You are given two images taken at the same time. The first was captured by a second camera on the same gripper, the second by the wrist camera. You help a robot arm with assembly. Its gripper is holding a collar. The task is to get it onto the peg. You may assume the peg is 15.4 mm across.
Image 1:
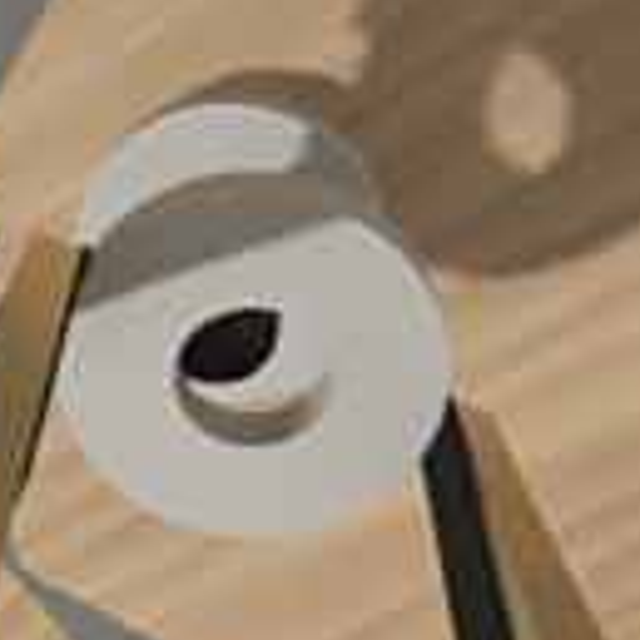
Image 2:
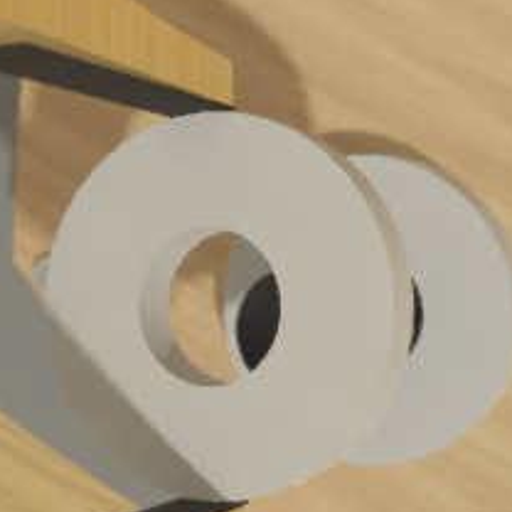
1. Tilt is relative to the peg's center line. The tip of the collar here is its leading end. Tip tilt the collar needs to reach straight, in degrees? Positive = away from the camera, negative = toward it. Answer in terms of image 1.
+4°
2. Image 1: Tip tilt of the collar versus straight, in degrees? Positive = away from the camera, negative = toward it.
-4°
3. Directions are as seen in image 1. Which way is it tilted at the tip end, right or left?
left
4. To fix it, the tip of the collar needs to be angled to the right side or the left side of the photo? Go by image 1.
It needs to be angled to the right side.
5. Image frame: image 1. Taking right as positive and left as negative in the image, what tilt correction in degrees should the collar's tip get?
5°
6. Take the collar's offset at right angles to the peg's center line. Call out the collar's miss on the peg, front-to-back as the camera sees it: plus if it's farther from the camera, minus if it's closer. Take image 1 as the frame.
-2.1 mm
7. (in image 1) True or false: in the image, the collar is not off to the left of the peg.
True
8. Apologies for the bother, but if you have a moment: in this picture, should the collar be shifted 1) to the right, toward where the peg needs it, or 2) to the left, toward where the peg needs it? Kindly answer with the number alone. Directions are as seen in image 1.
2
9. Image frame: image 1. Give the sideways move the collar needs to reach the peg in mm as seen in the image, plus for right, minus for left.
-4.8 mm
